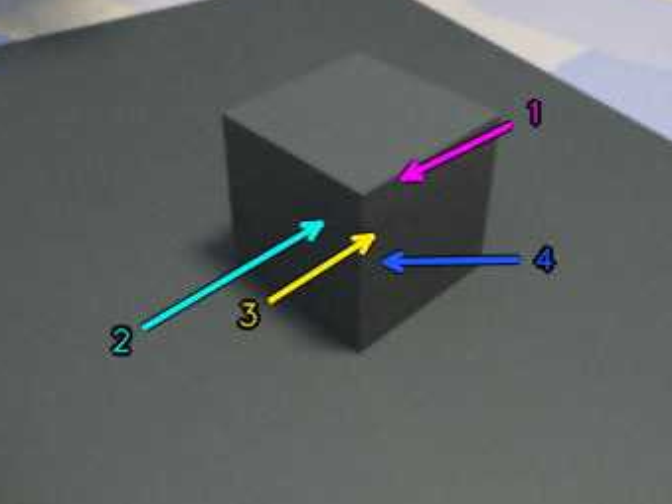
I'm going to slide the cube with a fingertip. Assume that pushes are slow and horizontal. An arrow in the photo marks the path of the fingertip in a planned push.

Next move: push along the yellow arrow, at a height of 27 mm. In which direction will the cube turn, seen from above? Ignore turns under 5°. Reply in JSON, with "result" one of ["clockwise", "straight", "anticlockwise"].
{"result": "anticlockwise"}
